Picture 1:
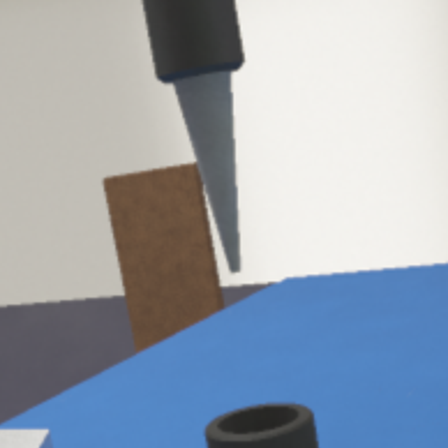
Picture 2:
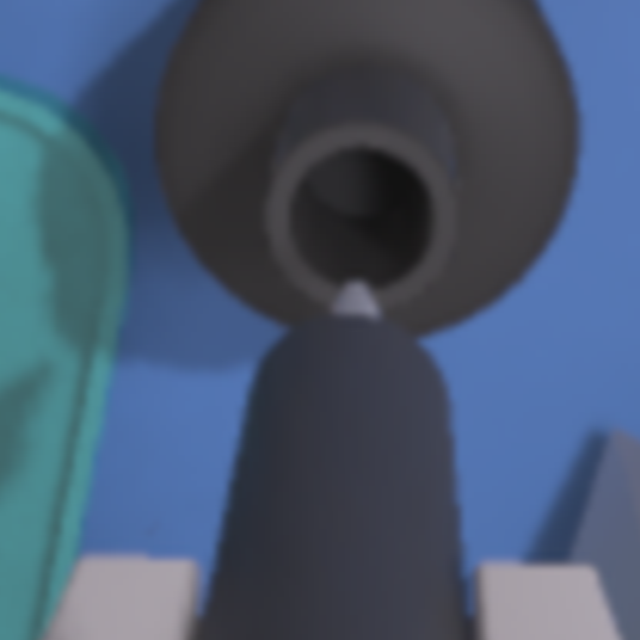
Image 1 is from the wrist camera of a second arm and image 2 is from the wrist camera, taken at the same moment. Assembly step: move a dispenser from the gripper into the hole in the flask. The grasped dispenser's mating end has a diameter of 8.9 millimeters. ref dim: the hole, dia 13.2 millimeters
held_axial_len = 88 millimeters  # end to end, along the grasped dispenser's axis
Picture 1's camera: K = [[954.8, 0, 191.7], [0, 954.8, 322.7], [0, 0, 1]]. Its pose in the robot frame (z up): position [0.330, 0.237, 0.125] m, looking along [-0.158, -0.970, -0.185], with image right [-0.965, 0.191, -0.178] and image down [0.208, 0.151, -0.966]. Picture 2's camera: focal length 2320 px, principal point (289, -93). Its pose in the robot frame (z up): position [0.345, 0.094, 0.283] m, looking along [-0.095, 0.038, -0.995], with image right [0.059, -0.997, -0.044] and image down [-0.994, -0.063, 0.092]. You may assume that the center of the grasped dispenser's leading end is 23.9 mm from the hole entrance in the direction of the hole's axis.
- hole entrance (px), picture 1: (258, 419)
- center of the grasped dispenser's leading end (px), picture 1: (235, 272)
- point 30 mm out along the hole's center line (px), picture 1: (226, 233)
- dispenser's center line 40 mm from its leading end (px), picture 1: (189, 5)
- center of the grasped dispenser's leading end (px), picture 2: (355, 292)
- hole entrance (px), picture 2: (362, 218)
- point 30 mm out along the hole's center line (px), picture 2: (357, 308)
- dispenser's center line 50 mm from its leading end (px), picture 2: (342, 518)
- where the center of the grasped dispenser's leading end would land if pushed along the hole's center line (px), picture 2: (359, 223)
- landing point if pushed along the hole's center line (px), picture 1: (261, 419)
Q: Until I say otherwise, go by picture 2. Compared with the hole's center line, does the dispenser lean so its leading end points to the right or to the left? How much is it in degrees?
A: 0.0°
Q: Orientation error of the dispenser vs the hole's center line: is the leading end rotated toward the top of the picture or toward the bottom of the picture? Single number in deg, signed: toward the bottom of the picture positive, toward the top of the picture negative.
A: 0.0
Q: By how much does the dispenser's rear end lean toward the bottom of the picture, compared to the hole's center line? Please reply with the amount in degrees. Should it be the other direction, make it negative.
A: 0.0
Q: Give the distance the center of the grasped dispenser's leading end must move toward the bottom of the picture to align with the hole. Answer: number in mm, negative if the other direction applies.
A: -0.4
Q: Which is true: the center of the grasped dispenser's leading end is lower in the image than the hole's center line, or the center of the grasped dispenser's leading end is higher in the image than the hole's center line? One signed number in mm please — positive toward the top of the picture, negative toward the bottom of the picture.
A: -0.4
